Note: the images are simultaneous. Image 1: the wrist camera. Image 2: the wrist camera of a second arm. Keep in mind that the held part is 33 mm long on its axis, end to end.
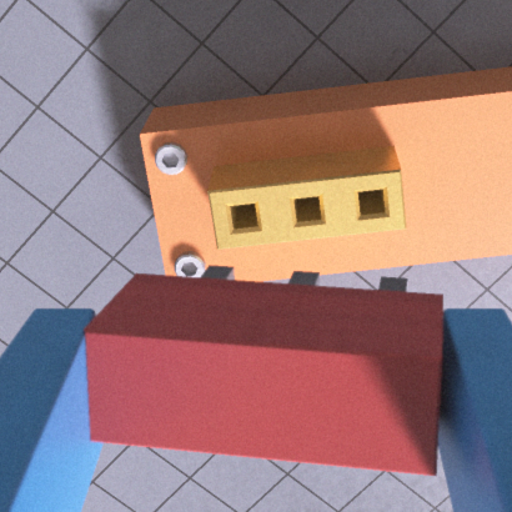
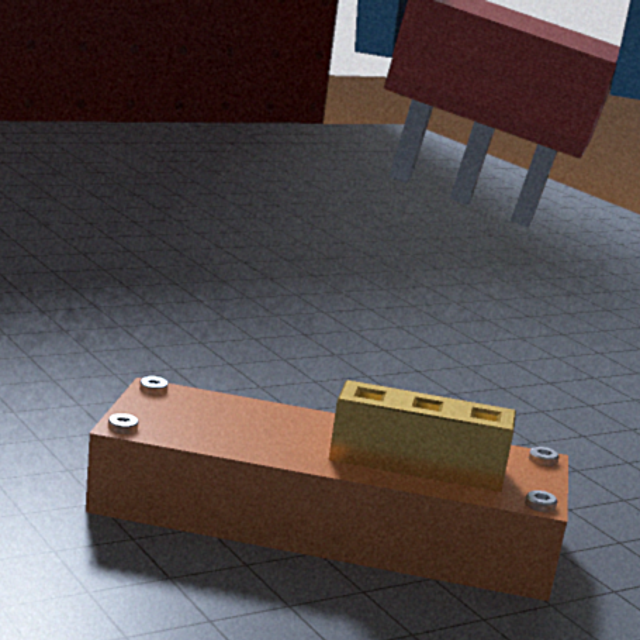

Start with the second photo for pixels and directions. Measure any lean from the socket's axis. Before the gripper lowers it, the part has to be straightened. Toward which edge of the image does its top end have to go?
Left
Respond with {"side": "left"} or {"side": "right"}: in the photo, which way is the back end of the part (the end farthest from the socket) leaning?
{"side": "right"}
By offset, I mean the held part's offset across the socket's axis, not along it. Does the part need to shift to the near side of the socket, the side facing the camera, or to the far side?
far
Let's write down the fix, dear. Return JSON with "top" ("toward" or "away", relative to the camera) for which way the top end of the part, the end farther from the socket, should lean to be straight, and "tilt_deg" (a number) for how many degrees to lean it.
{"top": "away", "tilt_deg": 7}
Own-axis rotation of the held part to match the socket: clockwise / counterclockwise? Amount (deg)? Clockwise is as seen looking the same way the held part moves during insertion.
counterclockwise, 7°
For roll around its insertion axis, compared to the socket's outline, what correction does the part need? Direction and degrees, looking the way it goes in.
Counterclockwise 7°
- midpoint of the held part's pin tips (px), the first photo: (306, 283)
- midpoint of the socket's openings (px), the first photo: (307, 210)
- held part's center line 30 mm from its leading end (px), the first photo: (262, 388)
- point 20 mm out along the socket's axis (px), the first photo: (308, 258)
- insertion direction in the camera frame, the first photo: [0.00, -0.31, 0.95]
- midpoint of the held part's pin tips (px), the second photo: (460, 199)
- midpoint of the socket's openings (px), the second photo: (427, 404)
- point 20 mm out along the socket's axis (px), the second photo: (444, 310)
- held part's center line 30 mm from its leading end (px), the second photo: (513, 38)
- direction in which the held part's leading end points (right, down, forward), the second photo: [-0.24, 0.79, 0.57]
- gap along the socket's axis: 43.6 mm
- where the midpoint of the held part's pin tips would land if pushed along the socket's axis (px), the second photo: (422, 416)
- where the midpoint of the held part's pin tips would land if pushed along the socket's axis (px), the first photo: (304, 172)
